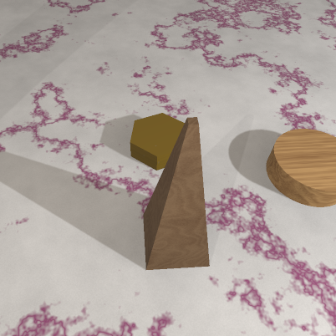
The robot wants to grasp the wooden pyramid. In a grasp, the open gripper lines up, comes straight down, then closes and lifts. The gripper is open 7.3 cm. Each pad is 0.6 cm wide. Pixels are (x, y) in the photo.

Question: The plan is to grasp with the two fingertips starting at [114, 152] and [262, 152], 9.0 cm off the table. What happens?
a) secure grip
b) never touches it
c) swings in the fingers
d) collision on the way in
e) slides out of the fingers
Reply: a
